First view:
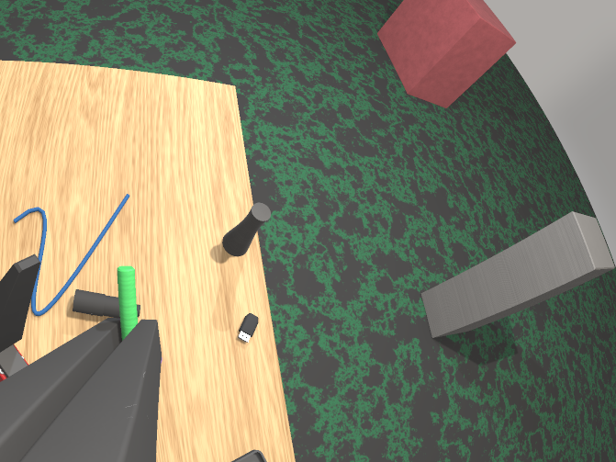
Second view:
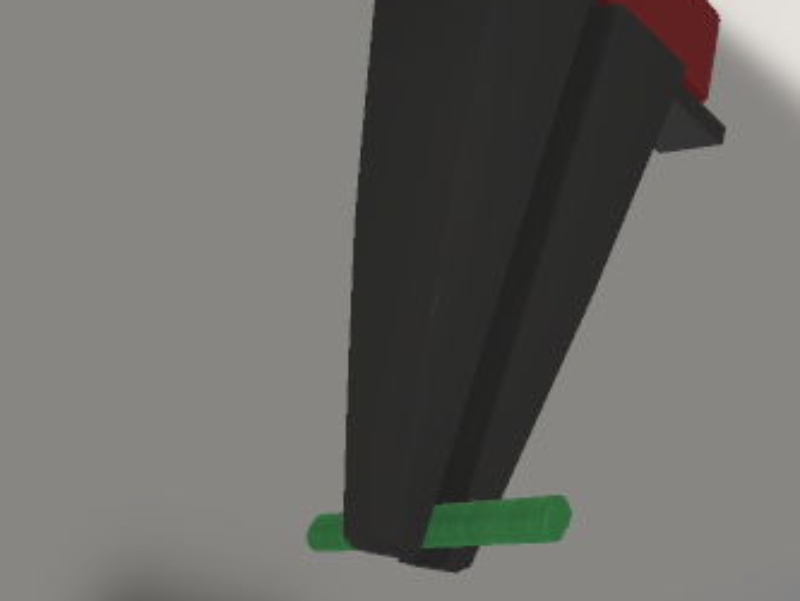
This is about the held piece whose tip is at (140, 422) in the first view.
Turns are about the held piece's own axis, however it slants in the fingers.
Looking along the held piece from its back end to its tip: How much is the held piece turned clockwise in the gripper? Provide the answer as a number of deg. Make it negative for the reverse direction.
-28

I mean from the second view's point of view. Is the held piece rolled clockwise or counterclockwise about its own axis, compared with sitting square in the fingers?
clockwise

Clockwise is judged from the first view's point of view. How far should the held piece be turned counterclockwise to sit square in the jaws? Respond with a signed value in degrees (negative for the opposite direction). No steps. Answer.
-28

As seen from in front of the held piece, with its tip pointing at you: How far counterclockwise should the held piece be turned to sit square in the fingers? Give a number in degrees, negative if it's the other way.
28

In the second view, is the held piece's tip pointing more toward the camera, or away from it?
toward
